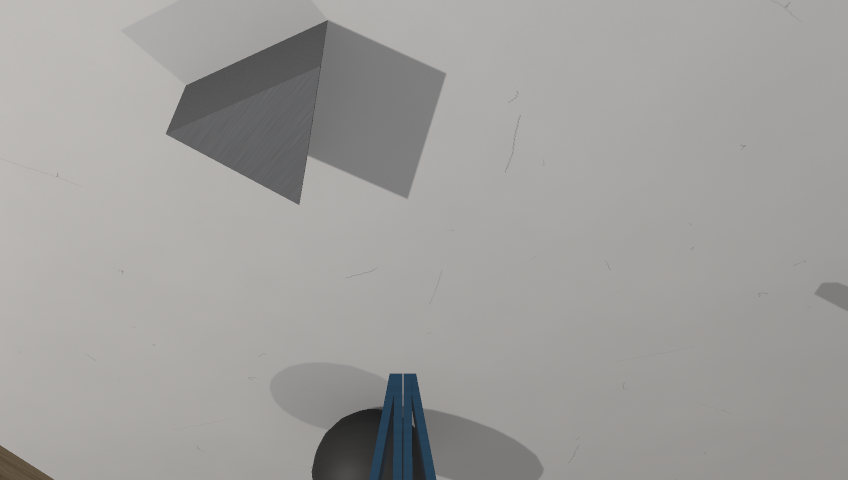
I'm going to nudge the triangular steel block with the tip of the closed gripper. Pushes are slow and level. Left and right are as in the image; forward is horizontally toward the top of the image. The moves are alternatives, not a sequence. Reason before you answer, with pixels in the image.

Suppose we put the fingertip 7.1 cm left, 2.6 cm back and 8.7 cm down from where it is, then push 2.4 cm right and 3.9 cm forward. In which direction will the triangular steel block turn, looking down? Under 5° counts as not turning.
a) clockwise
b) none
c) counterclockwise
Center of mass: [267, 114]
Path: [188, 195] to [238, 92]
Looking along the push, its line passes 1.0 cm left of the center of mass.
Pushing on the left turns it clockwise.
Answer: a

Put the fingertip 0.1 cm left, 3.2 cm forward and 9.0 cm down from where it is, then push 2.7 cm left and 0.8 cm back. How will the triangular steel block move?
Center of mass: [267, 114]
Path: [396, 24] to [299, 53]
Looking along the push, its line passes 1.5 cm right of the center of mass.
Pushing on the right turns it counterclockwise.
Answer: It slides, and turns counterclockwise by about 20° (seen from above).

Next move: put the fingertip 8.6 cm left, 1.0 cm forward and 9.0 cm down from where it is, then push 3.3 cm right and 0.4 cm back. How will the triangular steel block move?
Center of mass: [267, 114]
Path: [104, 97] to [221, 108]
The line of the push goes through the center of mass.
That leaves almost no lever to turn it.
Answer: It slides along with almost no turn.
